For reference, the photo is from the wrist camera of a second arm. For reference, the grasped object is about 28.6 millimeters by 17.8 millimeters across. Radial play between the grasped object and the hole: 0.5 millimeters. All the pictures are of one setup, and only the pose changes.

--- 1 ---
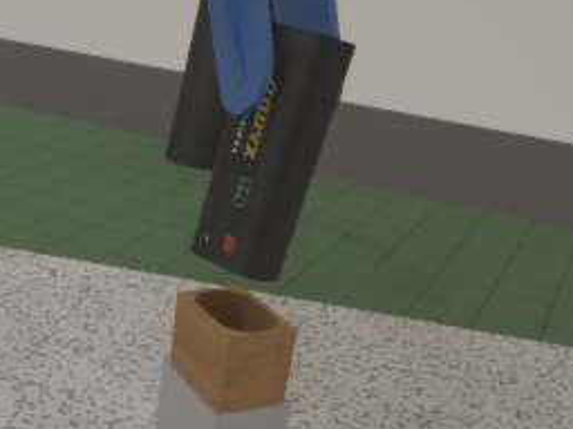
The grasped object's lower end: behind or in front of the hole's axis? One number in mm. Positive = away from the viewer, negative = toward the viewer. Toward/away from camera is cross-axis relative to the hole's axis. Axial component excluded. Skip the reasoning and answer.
0
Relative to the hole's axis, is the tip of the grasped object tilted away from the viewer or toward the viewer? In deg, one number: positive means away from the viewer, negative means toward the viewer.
-8.7
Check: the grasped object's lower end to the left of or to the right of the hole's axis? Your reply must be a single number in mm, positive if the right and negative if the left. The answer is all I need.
-3
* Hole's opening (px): (235, 310)
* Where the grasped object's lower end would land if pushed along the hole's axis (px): (227, 308)

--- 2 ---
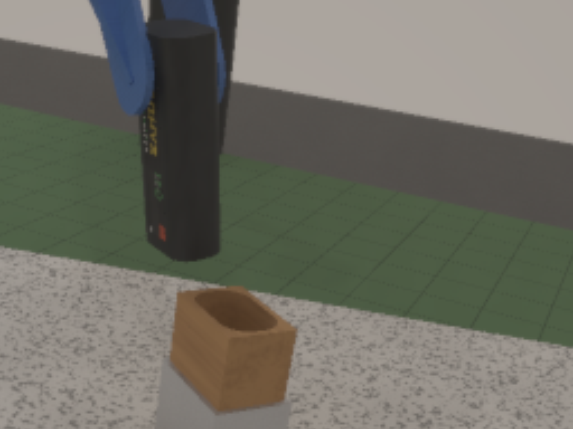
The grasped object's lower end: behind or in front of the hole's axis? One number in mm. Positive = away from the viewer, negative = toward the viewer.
26
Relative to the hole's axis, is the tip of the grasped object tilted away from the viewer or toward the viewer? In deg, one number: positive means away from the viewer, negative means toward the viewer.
4.3
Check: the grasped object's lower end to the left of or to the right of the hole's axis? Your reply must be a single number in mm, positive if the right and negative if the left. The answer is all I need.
-19
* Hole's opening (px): (235, 310)
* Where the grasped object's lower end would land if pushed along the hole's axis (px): (179, 271)

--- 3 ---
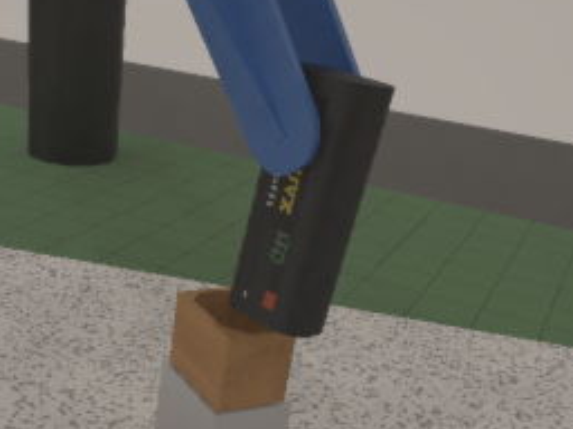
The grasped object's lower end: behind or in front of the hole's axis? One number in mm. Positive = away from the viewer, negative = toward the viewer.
-16
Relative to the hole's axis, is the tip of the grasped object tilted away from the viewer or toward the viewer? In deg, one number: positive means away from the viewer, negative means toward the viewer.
-3.5
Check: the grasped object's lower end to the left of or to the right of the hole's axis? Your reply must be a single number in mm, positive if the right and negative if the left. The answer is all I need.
11
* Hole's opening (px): (235, 310)
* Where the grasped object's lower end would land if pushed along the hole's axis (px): (270, 337)

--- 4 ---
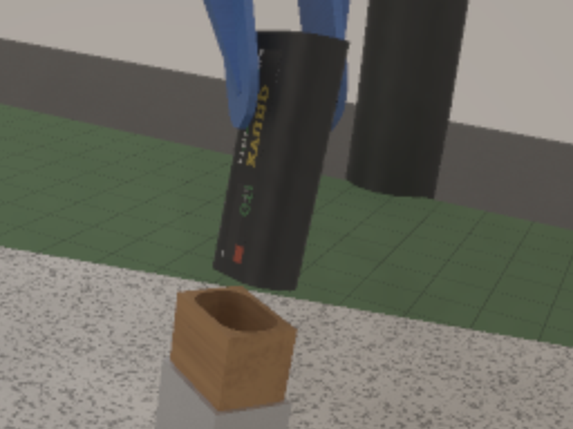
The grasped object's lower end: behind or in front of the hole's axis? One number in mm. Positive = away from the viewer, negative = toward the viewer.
-5
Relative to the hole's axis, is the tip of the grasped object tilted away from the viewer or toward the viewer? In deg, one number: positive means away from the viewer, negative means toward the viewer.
-11.0
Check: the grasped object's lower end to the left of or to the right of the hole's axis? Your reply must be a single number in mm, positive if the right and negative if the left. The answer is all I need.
4
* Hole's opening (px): (235, 310)
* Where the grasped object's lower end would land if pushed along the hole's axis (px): (247, 319)

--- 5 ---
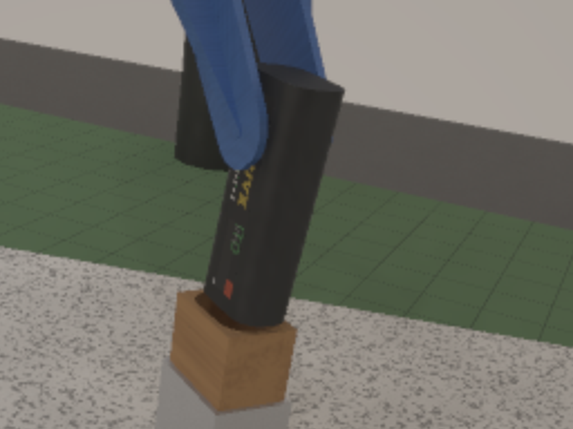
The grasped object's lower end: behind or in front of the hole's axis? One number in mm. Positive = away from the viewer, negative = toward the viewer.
-3
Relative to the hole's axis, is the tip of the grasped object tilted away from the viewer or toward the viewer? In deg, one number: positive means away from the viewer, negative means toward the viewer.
0.6
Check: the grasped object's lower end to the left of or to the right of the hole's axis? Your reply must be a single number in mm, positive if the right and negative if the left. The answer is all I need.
2
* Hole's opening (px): (235, 310)
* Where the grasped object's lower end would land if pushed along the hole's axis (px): (241, 314)

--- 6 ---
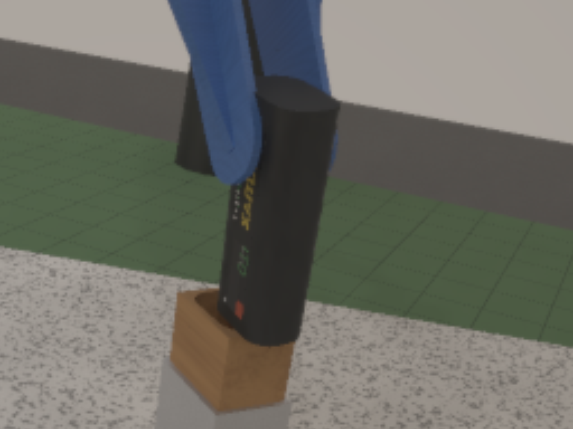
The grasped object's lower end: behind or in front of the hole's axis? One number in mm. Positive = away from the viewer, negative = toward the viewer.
-9
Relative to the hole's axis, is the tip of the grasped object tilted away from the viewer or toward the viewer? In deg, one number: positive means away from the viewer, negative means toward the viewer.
6.7
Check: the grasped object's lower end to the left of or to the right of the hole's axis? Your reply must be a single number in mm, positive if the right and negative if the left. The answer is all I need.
7
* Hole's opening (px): (235, 310)
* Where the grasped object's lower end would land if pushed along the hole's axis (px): (256, 325)

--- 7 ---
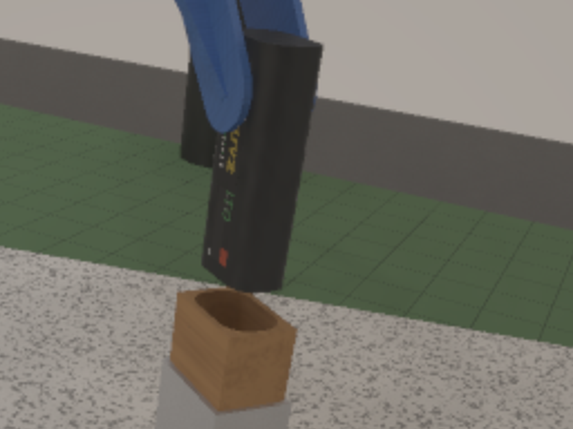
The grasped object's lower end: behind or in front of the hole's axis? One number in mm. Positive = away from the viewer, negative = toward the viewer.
0
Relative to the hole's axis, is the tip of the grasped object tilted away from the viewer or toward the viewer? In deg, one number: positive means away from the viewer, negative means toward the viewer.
0.0
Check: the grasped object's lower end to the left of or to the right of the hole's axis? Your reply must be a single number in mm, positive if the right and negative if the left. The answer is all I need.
0
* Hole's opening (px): (235, 310)
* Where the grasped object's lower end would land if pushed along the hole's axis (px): (235, 310)
